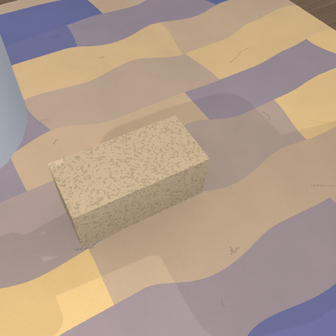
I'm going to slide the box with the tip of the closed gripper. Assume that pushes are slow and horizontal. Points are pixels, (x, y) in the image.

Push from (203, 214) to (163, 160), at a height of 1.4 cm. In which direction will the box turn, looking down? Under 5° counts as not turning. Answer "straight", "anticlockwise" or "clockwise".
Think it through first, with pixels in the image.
In the image, it goes mostly up.
The center of mass is at (130, 179).
The push's line passes right of the center of mass.
Pushing up, right of the center of mass, turns it counterclockwise.
Answer: anticlockwise
